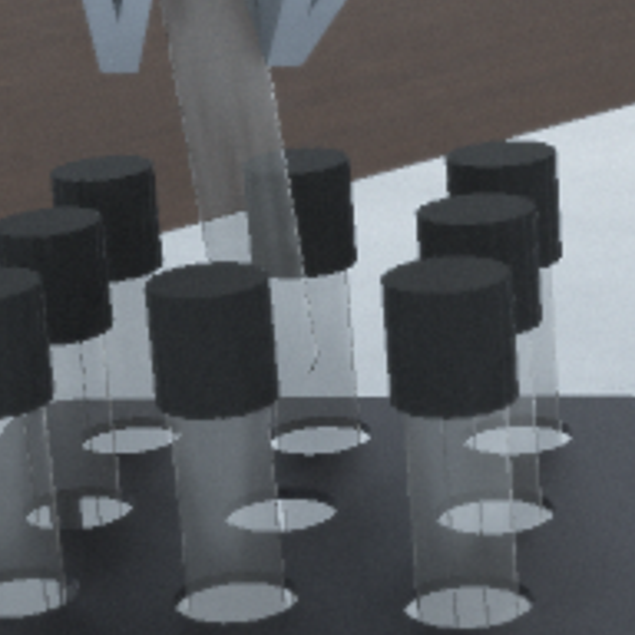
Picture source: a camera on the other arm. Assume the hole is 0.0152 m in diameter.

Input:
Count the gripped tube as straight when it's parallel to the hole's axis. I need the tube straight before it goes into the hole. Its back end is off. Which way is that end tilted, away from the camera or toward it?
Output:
Toward the camera.
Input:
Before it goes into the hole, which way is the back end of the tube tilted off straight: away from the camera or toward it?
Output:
The back end is tilted 2° toward the camera.
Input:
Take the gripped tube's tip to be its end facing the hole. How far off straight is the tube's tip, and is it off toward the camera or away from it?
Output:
2°, away from the camera
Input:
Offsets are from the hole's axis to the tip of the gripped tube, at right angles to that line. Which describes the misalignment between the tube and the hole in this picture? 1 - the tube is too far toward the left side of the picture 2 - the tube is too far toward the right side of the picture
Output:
2
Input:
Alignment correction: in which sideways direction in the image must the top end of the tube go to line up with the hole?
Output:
Right
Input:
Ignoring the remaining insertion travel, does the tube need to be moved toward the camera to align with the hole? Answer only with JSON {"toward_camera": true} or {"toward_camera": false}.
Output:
{"toward_camera": false}
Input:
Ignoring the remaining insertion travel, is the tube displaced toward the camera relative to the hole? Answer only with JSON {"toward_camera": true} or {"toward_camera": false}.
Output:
{"toward_camera": true}
